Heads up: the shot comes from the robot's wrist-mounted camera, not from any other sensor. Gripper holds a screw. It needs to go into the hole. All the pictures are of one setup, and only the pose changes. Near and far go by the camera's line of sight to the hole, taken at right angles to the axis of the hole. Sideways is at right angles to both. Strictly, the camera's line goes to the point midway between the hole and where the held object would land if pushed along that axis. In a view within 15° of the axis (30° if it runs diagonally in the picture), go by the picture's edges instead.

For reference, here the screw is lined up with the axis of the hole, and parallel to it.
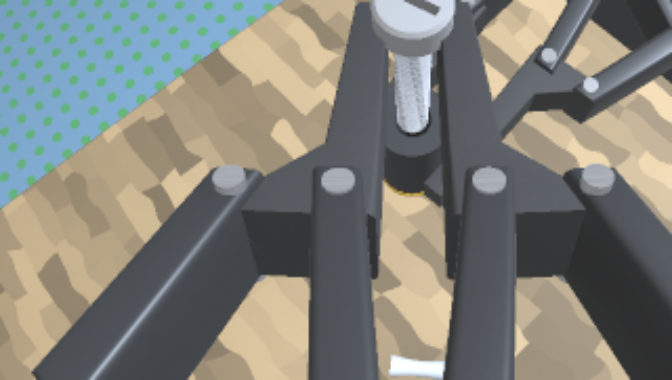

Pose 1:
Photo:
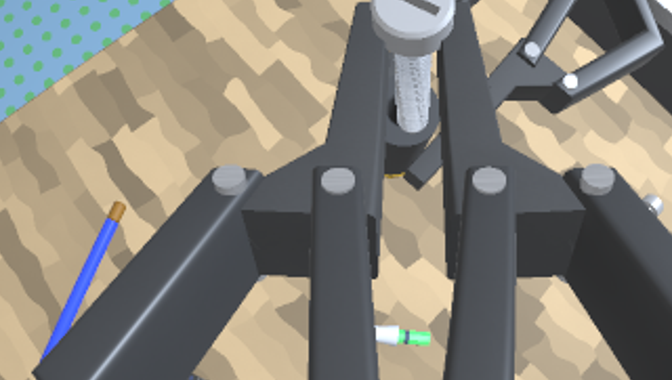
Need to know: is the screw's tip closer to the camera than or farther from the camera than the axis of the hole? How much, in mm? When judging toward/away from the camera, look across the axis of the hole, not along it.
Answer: Closer, 2.5 mm
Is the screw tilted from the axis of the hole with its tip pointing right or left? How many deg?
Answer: Right, 8 degrees
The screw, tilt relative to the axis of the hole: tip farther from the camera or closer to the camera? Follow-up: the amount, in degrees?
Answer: Closer, 2 degrees

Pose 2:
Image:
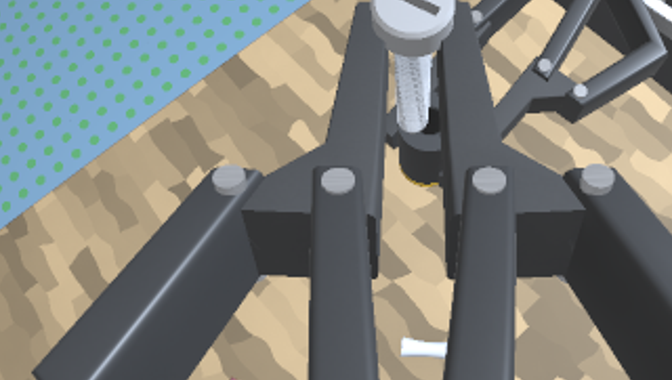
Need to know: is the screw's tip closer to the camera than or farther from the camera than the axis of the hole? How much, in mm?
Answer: Closer, 11.7 mm
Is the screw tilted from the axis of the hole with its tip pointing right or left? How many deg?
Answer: 0 degrees
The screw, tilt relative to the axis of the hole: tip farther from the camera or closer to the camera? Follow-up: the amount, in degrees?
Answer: 0 degrees
